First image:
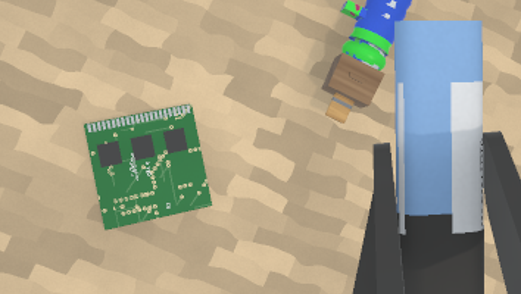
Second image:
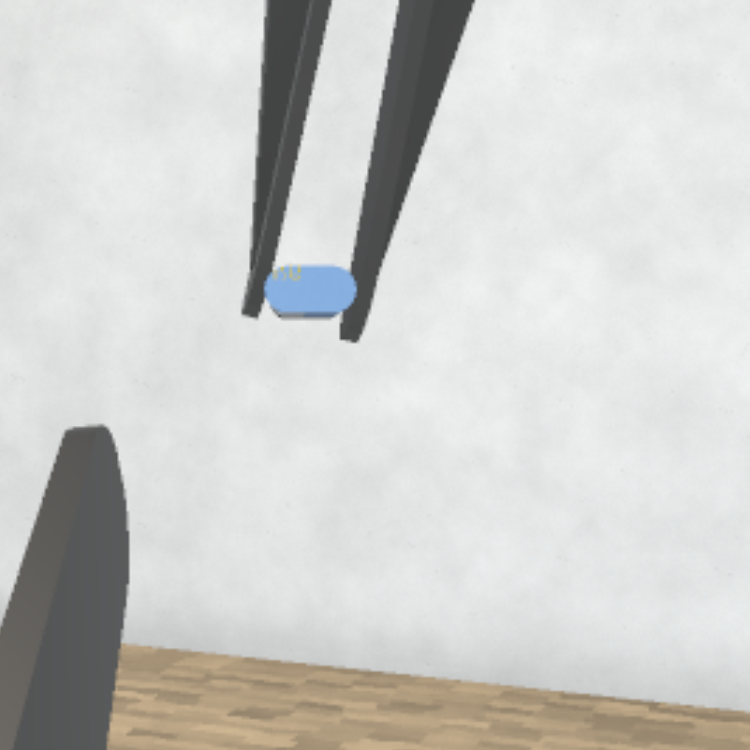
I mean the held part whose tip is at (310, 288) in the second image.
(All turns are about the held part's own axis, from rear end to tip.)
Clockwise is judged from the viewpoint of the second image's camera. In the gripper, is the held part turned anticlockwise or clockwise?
Anticlockwise
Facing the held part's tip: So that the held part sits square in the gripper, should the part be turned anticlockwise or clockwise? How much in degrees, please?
Clockwise, 14°
